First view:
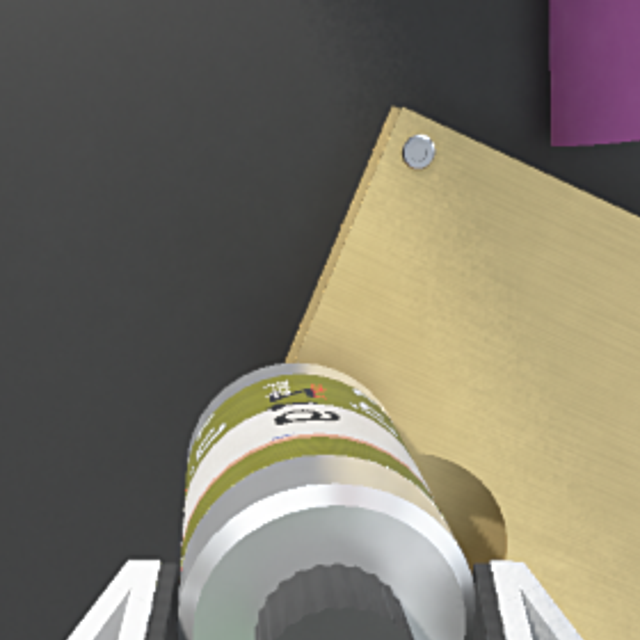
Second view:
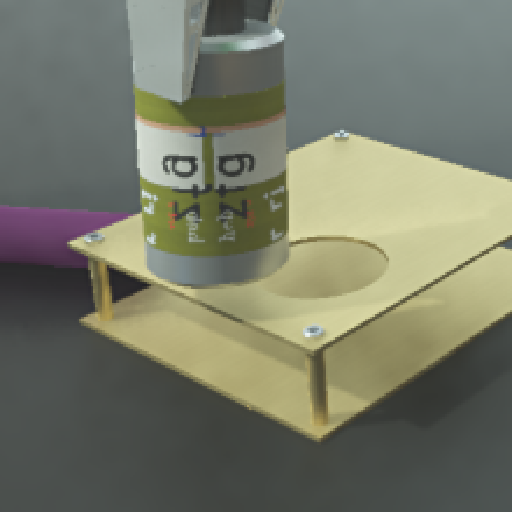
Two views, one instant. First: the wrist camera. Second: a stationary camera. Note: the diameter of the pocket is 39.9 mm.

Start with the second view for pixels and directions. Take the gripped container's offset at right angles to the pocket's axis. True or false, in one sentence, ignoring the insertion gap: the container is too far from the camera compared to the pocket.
False, it is not too far from the camera.
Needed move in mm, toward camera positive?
-10 mm
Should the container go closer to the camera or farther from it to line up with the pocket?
Farther
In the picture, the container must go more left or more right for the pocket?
More right
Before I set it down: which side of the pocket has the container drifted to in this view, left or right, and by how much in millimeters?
Left, 28 millimeters
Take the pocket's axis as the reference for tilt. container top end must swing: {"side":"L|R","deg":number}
{"side":"L","deg":3}
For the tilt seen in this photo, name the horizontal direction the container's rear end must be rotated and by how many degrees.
Left, 3°
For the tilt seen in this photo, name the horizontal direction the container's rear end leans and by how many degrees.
Right, 3°
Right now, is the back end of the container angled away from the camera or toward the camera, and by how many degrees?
Away from the camera, 4 degrees
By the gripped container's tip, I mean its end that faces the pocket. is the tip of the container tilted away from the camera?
no
